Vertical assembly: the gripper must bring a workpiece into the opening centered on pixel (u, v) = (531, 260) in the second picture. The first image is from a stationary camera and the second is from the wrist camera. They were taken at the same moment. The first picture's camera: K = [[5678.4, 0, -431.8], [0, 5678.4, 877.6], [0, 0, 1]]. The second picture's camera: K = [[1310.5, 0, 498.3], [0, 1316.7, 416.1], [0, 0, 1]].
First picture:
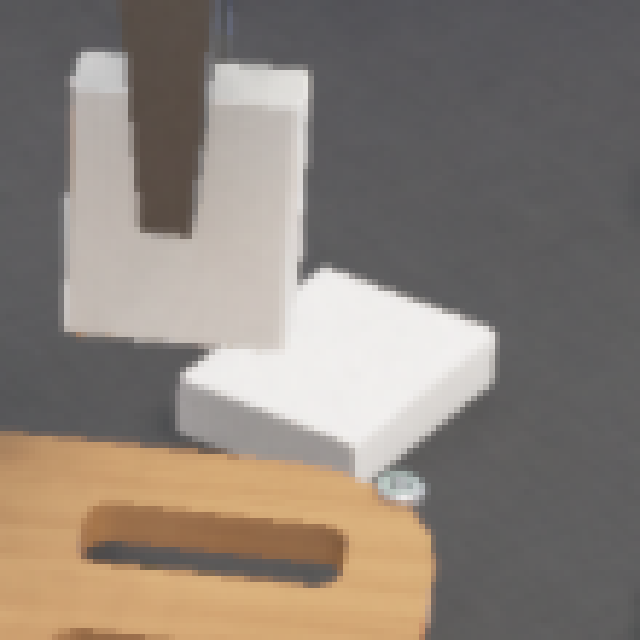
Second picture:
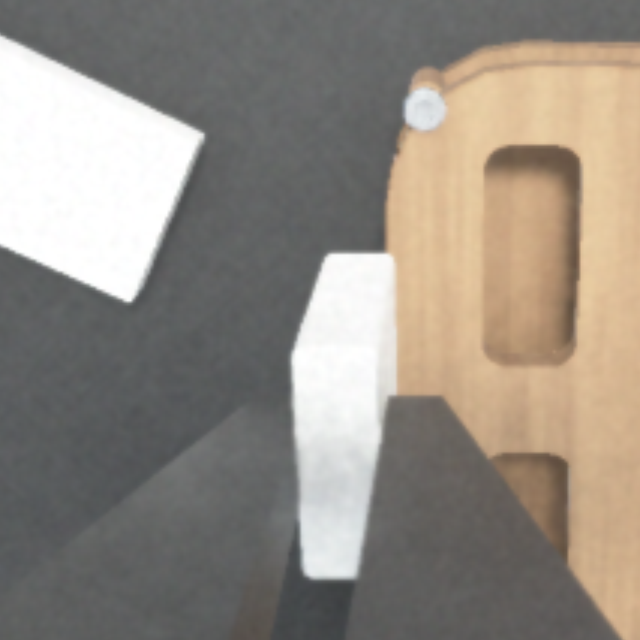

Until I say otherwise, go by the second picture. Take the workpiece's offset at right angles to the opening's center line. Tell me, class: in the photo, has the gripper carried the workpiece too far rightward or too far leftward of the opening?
It has carried it too far leftward.

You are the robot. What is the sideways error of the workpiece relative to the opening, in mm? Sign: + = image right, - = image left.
-22.0 mm

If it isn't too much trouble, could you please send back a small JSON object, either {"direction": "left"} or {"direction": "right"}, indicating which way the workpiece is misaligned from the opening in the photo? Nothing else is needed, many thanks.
{"direction": "left"}

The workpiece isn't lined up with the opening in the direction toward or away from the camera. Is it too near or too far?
Too far
